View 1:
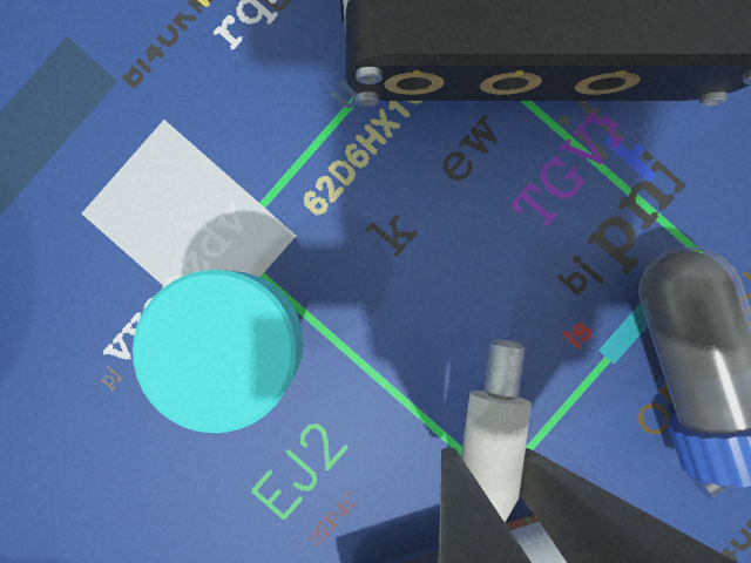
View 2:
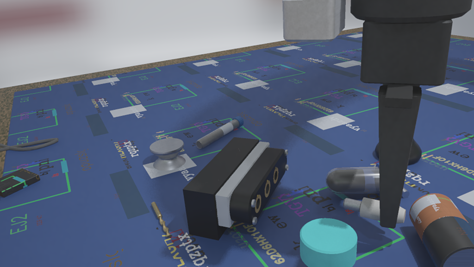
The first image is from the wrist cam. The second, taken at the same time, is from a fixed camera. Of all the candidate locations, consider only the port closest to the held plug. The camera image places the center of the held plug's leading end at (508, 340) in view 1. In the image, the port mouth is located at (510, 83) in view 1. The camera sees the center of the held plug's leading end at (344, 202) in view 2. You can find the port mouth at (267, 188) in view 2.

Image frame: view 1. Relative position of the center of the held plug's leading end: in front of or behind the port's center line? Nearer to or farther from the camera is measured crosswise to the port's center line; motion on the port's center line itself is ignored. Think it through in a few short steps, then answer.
View 1: tip at (508, 340), port at (510, 83)
View 2: tip at (344, 202), port at (267, 188)
Let g be the gap along the axis, d the offset away from view 1's camera, and s the offset to the right in view 1
s ≈ -0.5 mm
In view 1 it looks 59.3 mm out along the axis: 0.94 g + 0.33 d = 59.3
In view 2 it looks 2.1 mm across the axis (down is positive): 0.66 d - 0.75 s = 2.1
Solving: g = 62.2 mm, d = 2.6 mm
Answer: behind
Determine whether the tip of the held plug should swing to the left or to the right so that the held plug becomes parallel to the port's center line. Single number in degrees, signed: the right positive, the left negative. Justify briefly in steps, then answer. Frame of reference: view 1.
Tip at (508, 340)
30 mm back along its center line: (491, 462)
If it were straight, that would be at (508, 463)
The difference has a component of 16.6 px to the left
At about 4.24 px/mm, that's 16.6 / 4.24 = 3.9 mm
Its tail end leans asin(3.9 / 30) = 7° that way, so its tip points to the right
Answer: -7
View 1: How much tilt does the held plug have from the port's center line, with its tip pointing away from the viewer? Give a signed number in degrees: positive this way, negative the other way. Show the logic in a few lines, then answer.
If it were straight, the held plug would be seen about 96° from end-on
It's seen about 94° from end-on
Its tail end leans 96 - 94 = 2° toward the viewer, so its tip points away from the viewer
Answer: +2
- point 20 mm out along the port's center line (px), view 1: (510, 167)
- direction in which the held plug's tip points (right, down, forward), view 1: [0.14, -0.99, 0.01]
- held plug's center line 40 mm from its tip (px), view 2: (399, 215)
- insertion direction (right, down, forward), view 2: [-0.92, -0.09, 0.38]
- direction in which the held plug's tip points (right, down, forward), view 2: [-0.86, -0.13, 0.49]
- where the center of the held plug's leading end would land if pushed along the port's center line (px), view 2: (267, 191)
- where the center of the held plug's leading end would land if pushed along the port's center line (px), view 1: (508, 87)
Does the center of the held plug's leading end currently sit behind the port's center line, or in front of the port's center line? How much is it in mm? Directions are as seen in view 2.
behind, 1.6 mm
